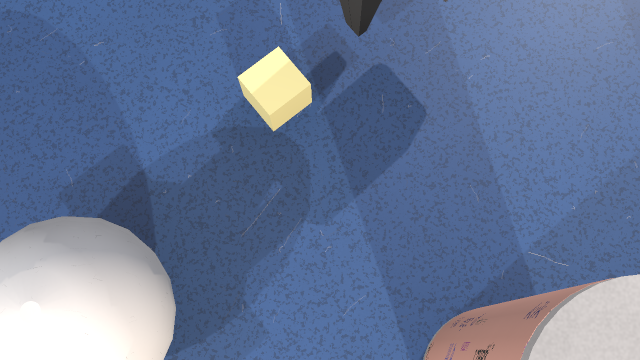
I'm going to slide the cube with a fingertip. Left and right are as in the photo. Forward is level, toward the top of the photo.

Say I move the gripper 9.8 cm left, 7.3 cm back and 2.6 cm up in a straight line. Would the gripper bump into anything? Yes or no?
Yes
